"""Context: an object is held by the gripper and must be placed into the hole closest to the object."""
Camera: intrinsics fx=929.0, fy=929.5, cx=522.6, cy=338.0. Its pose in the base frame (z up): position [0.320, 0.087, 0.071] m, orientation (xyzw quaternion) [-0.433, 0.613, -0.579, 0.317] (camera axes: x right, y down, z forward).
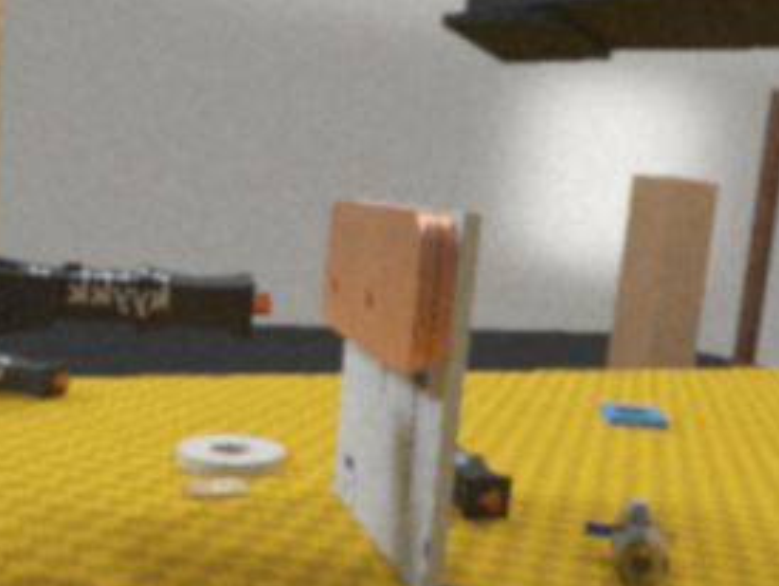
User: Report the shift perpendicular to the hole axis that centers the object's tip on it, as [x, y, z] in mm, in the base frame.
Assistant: [-0.2, 0.0, 3.6]
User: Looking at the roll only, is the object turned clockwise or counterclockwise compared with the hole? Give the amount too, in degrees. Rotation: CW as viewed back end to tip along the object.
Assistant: Unclear from this view: somewhere between 47° clockwise and 8° counterclockwise. I'd look again from closer, or from another side.
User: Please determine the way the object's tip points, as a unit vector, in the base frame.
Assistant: [-0.07, -1.00, 0.00]
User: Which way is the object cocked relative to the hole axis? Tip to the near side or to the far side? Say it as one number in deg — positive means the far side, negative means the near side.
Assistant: -4
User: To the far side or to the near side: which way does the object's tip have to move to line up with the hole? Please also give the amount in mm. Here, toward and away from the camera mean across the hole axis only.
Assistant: Hard to tell from this view: probably between 11.0 mm to the near side and 1.0 mm to the far side. I'd look again from closer, or from another side.
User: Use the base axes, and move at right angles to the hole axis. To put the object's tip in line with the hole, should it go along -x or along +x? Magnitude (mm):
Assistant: Hard to tell from this view: somewhere between 2.0 mm -x and 10.0 mm +x. I'd look again from closer, or from another side.
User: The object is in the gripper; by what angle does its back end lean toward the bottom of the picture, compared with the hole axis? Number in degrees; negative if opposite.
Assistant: 0
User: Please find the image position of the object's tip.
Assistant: (270, 306)
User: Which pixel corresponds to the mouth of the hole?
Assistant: (369, 300)
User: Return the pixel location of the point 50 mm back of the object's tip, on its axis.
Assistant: (72, 293)
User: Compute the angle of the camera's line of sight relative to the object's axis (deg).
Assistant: 84°
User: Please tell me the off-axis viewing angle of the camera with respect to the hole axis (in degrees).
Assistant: 74°
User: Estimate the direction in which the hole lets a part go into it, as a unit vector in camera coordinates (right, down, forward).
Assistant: [0.90, 0.05, 0.44]
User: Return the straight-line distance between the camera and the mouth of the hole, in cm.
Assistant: 27.5 cm
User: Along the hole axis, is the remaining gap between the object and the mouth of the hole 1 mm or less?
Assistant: no
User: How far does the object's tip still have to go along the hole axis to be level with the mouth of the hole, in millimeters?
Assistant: 28.2 mm
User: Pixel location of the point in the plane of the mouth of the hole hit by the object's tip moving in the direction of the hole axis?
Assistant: (368, 312)
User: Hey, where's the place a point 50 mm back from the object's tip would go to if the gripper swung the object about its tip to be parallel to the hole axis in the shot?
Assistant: (71, 294)
